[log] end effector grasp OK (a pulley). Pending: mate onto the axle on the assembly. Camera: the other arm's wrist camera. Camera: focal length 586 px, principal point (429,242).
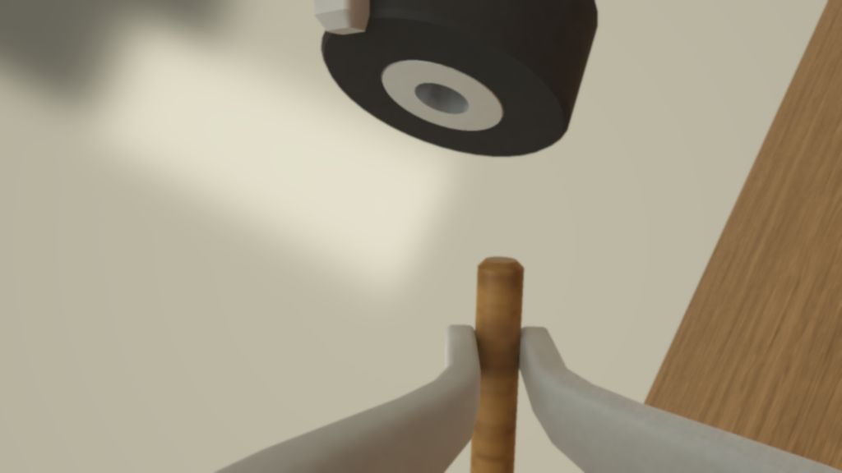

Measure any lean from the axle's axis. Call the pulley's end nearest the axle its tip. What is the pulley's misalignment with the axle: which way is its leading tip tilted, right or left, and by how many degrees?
Left, 15 degrees

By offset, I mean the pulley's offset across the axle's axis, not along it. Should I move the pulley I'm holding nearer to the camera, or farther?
I should move it nearer.

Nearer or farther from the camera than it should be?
farther

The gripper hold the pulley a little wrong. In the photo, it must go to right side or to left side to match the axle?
Right side

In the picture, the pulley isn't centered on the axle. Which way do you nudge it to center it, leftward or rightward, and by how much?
Rightward, 10.3 mm

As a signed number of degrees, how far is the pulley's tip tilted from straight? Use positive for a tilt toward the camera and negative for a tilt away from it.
+24°

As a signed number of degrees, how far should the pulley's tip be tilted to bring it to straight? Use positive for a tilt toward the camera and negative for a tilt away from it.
-24°
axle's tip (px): (500,259)
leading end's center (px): (441,99)
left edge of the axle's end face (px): (485,259)
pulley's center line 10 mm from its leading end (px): (459,46)
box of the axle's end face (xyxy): [485, 256, 517, 263]
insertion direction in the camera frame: [-0.02, 0.98, 0.17]
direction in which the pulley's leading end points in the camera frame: [-0.31, 0.93, -0.22]
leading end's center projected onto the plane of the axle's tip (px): (438,249)
